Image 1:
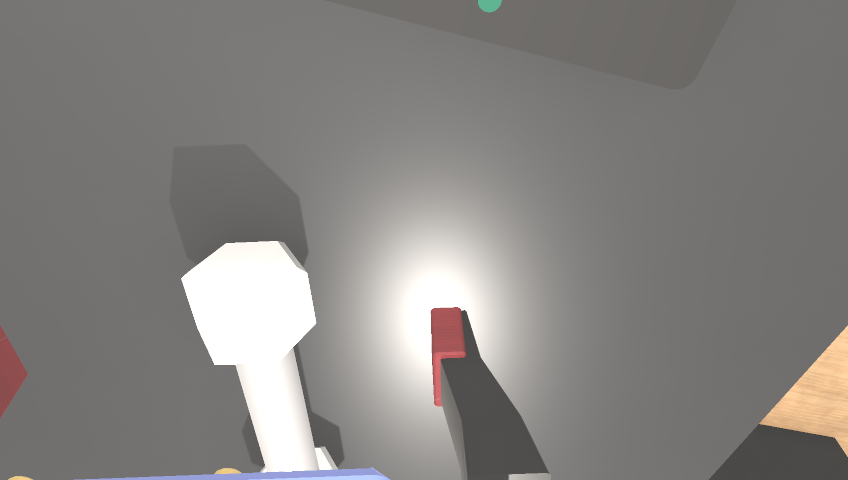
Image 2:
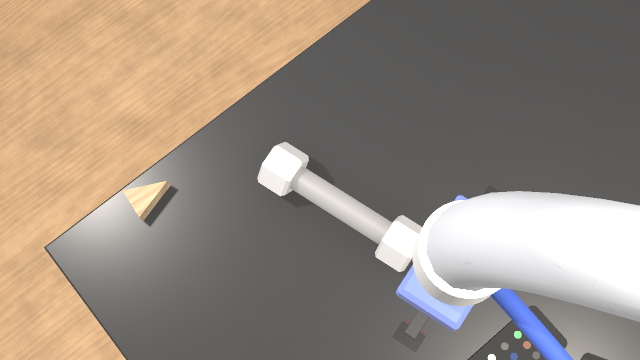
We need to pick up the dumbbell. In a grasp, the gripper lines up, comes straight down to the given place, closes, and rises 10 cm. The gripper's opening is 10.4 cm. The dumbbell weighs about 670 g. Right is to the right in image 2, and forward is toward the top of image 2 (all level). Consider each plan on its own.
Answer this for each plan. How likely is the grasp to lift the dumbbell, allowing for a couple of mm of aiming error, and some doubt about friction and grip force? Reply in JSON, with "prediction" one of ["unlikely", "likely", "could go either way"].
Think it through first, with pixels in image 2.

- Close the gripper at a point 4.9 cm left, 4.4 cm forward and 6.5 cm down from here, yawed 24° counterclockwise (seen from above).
Open fingertips: [374, 294] and [391, 184]
Their height above the table: 2.8 cm
Way in: clear.
The fingers overlap it by 1.3 cm from their tips.
They meet a corner or a slope.
That's too steep for friction to hold.
Answer: {"prediction": "unlikely"}

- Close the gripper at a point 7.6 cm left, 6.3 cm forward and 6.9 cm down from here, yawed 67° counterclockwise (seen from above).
Open fingertips: [322, 174] and [384, 265]
Their height above the table: 2.4 cm
Way in: a finger hits the dumbbell at [314, 176].
Answer: {"prediction": "unlikely"}

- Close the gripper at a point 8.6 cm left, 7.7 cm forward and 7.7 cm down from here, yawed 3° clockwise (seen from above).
Open fingertips: [308, 250] and [375, 164]
Their height above the table: 1.6 cm
Way in: clear.
The fingers overlap it by 1.7 cm from their tips.
Width at the pads: 2.4 cm
Once gripped, the pads press on it head-on.
Weight: about 670 g
Center of mass: [341, 205], 0.1 cm horizontally from the middle of where it's gripped
The pads can hold that.
Answer: {"prediction": "likely"}
